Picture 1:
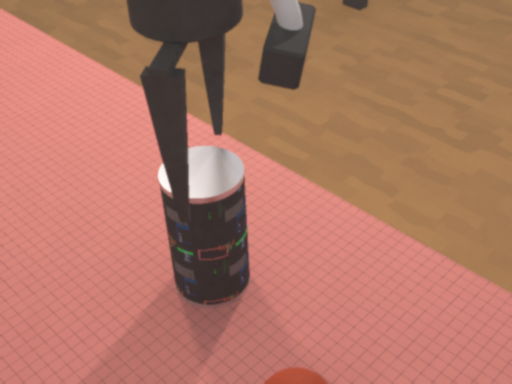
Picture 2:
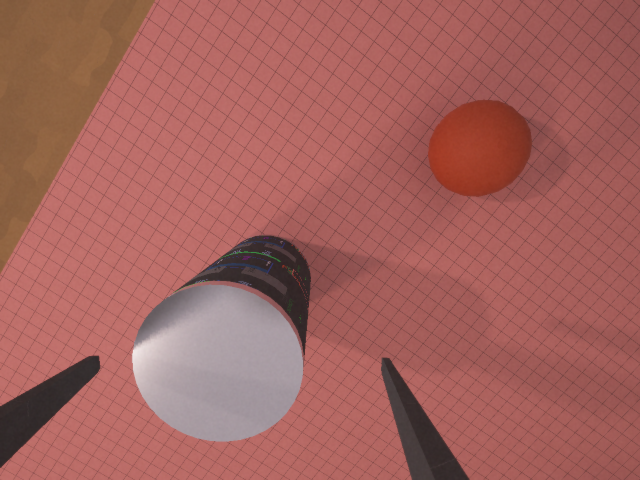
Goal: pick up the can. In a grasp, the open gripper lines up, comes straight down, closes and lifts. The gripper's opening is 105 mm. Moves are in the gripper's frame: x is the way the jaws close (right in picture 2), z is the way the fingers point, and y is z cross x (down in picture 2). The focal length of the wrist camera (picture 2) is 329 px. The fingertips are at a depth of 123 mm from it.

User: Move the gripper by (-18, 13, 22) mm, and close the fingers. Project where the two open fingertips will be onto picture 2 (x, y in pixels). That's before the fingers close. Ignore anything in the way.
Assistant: (94, 360) and (330, 362)

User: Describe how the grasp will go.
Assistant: It's held firmly, and lifts cleanly.
